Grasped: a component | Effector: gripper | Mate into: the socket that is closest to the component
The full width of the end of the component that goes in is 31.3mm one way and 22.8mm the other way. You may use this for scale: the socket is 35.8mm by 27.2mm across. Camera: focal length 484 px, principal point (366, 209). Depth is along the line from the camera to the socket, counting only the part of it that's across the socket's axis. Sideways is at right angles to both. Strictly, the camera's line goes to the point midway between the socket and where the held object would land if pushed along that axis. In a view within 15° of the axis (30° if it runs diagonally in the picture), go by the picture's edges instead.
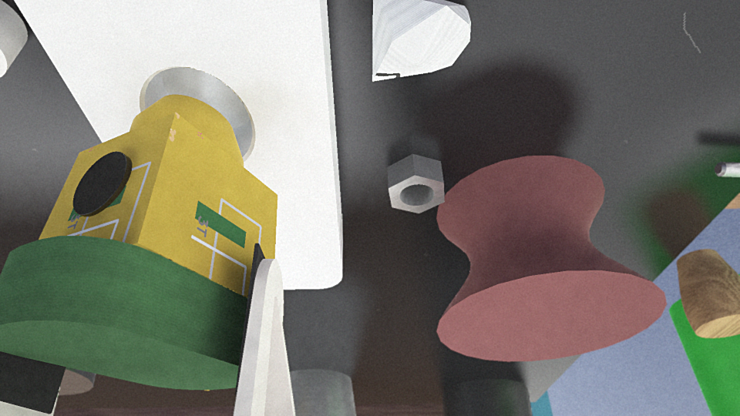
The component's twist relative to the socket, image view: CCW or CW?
CCW
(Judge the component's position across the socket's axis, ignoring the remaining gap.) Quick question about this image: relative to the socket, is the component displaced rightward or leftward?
It's displaced leftward.
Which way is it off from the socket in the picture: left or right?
Left
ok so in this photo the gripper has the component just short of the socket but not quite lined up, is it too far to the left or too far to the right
too far to the left
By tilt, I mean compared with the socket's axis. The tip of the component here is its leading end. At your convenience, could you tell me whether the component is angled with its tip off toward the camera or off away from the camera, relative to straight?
Toward
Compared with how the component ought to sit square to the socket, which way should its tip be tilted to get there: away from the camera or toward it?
Away from the camera
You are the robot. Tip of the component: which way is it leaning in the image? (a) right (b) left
b
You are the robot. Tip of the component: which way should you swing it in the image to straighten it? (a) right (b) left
a
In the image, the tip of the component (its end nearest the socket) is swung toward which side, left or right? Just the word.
left
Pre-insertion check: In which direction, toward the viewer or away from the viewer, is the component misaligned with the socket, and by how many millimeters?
Toward the viewer, 1.4 mm
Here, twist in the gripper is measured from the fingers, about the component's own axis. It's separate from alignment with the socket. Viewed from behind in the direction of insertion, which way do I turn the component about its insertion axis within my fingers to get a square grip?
Clockwise
